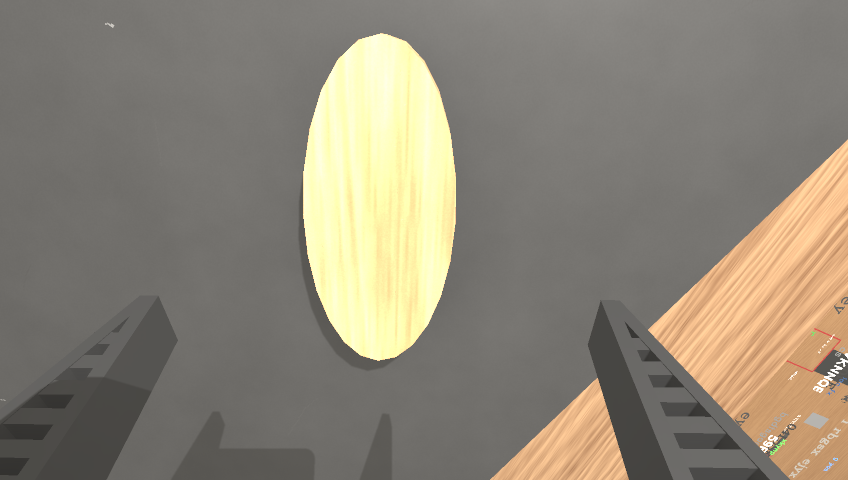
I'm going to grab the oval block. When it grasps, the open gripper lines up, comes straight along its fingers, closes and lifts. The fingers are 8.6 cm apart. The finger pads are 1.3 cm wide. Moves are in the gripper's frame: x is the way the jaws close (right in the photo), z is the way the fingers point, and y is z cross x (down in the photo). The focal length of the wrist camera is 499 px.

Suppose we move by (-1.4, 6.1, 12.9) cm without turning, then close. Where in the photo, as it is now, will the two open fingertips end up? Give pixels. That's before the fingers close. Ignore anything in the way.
(291, 214) and (469, 215)

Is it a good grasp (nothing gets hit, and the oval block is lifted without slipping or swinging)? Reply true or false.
true

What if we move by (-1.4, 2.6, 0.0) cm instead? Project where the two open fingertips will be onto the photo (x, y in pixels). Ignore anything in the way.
(143, 396) and (510, 401)

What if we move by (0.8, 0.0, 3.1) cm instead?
(254, 228) and (595, 231)

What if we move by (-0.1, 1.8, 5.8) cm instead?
(260, 226) and (531, 229)

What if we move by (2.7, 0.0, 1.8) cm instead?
(319, 262) and (692, 265)
